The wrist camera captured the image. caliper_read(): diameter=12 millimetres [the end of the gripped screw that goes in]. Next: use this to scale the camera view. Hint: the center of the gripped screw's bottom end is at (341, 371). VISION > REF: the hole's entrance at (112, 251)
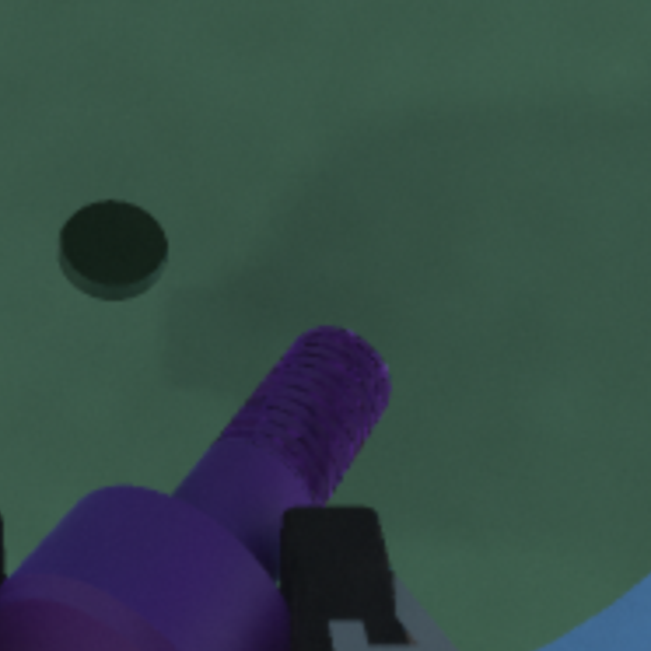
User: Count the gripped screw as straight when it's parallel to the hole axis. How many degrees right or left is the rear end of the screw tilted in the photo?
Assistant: 30° left.
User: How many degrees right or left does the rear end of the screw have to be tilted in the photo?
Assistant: 30° right.
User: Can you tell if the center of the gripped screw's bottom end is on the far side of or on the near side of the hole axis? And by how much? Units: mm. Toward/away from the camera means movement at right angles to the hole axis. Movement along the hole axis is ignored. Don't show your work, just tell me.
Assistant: 11.5 mm to the far side
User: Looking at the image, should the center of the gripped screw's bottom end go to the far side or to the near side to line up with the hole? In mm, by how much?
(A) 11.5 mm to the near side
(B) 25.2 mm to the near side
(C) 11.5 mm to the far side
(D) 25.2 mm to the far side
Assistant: A
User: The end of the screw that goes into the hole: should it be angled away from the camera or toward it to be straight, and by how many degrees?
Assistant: Away from the camera, 2°
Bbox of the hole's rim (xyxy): [56, 200, 168, 300]
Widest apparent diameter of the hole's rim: 112 px
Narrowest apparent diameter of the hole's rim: 100 px
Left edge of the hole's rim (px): (56, 254)
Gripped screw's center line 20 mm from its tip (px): (258, 488)
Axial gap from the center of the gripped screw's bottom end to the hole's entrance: 8.5 mm
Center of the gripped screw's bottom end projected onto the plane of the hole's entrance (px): (331, 329)
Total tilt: 30°
